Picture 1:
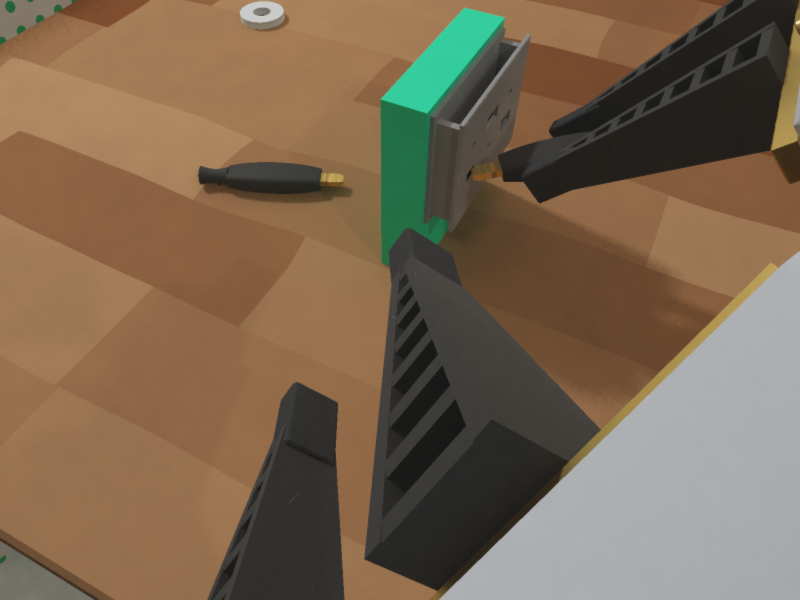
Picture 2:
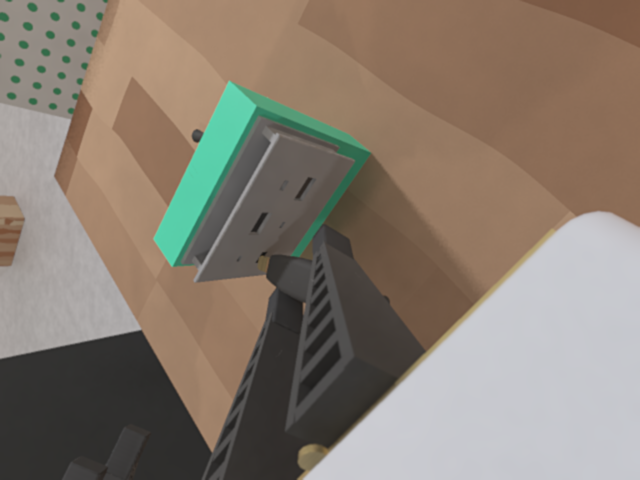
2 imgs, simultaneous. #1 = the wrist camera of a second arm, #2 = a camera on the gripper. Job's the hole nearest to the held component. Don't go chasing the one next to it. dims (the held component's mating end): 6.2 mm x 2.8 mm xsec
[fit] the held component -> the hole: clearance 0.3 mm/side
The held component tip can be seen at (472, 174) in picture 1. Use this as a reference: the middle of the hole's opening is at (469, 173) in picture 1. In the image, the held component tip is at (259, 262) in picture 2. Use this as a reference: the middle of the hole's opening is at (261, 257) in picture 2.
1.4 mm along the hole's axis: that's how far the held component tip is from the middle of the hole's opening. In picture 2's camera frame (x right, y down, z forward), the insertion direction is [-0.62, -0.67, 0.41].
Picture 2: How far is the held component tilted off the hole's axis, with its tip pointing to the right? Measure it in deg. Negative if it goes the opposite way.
-17
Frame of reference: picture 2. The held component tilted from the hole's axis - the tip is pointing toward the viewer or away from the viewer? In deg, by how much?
Away, 29°
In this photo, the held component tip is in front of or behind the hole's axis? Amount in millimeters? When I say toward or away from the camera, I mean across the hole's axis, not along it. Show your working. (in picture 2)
Picture 2: tip at (259, 262), hole at (261, 257)
Picture 1: tip at (472, 174), hole at (469, 173)
Let g be the gap along the axis, d the offset away from picture 2's camera, and s the offset to the right in picture 2
s ≈ -1.8 mm
In picture 2 it looks 1.2 mm out along the axis: 0.87 g + 0.49 d = 1.2
In picture 1 it looks 0.2 mm across the axis (down is positive): 1.0 d - 0.1 s = 0.2
Solving: g = 1.4 mm, d = 0.0 mm
=> 0.0 mm
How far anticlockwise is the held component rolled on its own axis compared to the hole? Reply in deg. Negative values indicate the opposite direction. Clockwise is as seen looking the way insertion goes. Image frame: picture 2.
-2
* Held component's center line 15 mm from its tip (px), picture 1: (511, 166)
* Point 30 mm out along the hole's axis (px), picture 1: (544, 197)
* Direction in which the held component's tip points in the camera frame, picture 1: [-0.98, 0.18, 0.12]
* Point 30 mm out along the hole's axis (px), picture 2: (300, 305)
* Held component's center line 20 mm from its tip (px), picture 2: (286, 272)
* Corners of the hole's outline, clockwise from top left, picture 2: (262, 251), (267, 251), (260, 262), (255, 263)
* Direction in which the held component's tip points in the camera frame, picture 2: [-0.67, -0.19, 0.71]
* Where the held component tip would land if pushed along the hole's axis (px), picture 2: (258, 259)
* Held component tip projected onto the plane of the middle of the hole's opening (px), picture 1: (468, 173)
